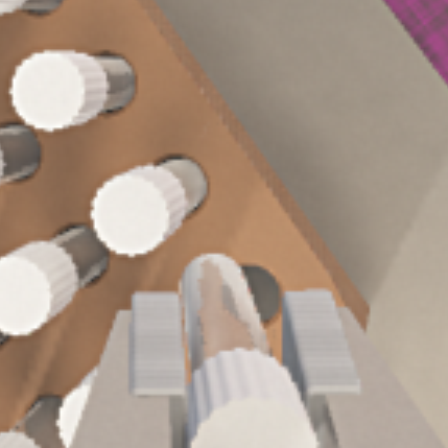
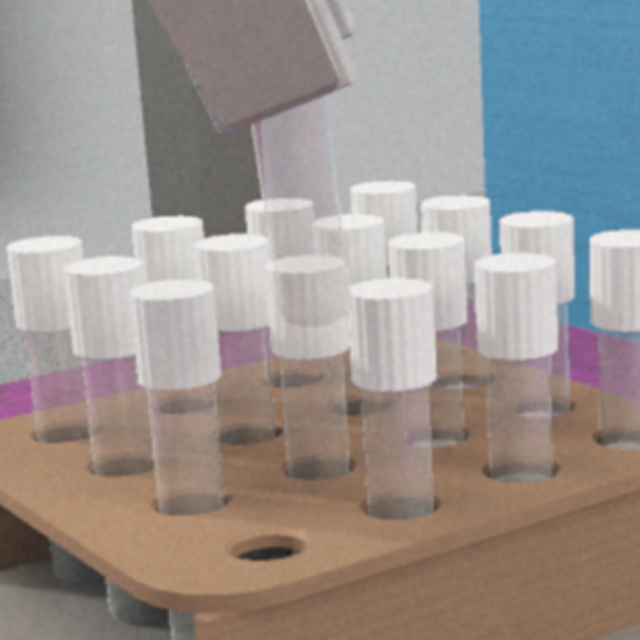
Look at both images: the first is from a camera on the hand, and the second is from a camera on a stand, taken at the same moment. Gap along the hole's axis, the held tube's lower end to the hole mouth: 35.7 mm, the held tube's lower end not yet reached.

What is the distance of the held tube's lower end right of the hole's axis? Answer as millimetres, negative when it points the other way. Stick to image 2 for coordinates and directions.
9.7
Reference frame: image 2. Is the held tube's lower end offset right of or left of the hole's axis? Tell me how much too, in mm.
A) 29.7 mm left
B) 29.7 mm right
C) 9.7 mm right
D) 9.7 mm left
C
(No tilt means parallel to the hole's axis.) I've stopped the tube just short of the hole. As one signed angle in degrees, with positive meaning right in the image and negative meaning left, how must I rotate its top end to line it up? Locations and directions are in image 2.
4.2°
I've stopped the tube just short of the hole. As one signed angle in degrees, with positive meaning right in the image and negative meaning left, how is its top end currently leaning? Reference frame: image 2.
-4.2°
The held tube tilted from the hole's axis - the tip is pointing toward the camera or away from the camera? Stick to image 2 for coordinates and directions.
away
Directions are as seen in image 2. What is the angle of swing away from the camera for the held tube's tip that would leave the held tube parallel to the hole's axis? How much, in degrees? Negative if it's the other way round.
-13.8
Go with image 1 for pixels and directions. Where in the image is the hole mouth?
(250, 295)
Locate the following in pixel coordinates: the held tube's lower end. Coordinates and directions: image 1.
(212, 285)
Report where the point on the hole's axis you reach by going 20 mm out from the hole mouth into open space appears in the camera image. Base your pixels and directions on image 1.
(232, 322)
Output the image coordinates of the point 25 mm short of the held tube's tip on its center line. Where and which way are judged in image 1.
(225, 336)
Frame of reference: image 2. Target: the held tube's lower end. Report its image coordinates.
(316, 311)
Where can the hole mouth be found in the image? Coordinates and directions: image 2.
(268, 544)
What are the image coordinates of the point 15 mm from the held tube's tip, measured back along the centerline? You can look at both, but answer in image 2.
(303, 217)
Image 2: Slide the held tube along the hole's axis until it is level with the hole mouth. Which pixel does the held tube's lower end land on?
(331, 540)
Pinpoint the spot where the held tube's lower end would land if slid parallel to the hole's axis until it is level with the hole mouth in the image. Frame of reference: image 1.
(247, 244)
